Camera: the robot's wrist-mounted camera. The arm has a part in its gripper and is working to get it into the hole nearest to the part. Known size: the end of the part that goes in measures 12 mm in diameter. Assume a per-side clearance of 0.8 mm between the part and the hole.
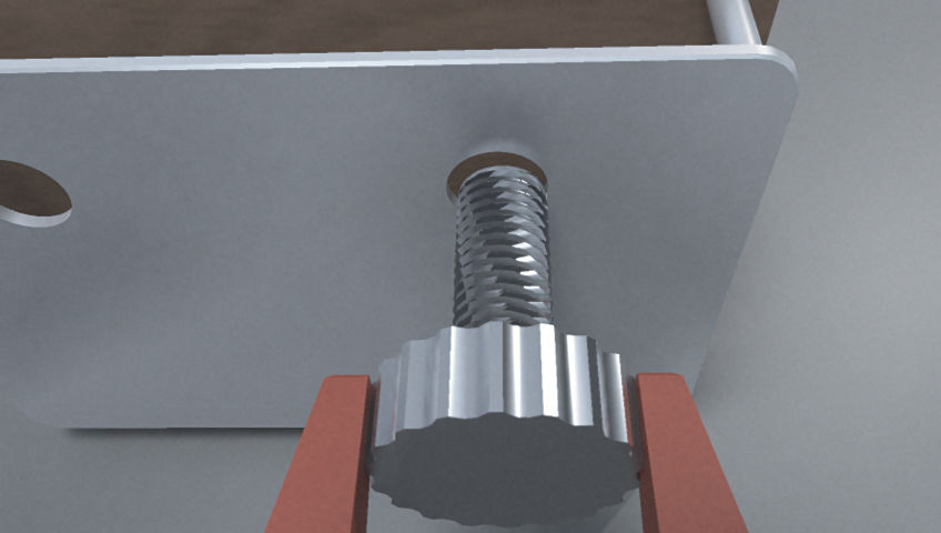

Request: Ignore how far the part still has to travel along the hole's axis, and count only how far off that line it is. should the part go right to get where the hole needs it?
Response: no
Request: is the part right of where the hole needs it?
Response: yes
